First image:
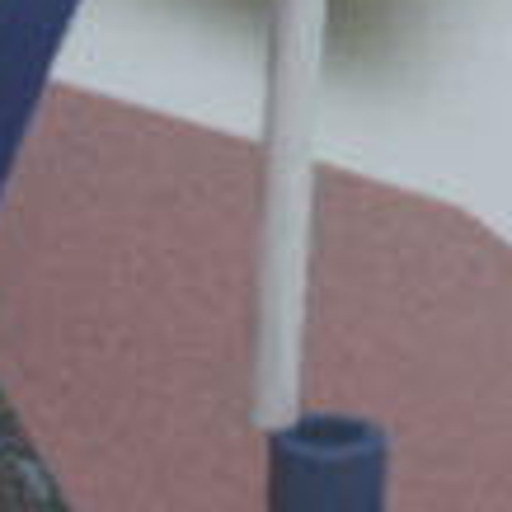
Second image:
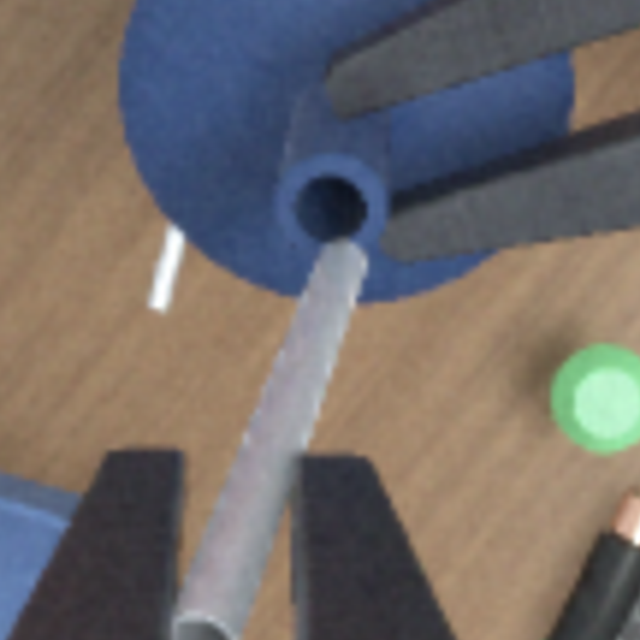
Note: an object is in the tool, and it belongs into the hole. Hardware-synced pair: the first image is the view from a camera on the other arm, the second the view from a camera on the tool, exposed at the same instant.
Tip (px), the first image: (269, 421)
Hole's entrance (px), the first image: (327, 432)
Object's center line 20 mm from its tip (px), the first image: (281, 235)
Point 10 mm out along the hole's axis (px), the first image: (330, 342)
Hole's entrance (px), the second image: (330, 209)
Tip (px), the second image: (342, 263)
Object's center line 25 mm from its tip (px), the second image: (307, 356)
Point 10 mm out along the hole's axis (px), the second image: (326, 243)
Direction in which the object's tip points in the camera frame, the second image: [0.18, -0.36, 0.91]
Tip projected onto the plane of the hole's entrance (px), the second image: (342, 260)
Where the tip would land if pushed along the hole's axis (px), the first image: (269, 428)

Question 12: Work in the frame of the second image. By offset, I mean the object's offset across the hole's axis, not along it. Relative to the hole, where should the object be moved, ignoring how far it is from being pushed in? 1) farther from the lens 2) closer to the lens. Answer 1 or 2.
2

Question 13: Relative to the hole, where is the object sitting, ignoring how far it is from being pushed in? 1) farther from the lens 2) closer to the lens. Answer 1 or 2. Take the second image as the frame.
1

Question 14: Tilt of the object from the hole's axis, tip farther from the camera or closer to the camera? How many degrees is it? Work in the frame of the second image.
0.4° farther

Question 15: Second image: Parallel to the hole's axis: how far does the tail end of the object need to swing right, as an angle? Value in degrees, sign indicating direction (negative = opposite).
5.6

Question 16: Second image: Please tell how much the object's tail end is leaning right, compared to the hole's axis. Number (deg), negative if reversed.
-5.6

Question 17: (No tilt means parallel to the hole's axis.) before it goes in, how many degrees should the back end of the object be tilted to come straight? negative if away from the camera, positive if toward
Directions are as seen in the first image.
+4.9°

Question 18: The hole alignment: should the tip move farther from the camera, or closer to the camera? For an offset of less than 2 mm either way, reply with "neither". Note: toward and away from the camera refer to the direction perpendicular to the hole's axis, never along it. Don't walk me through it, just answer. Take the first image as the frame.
neither
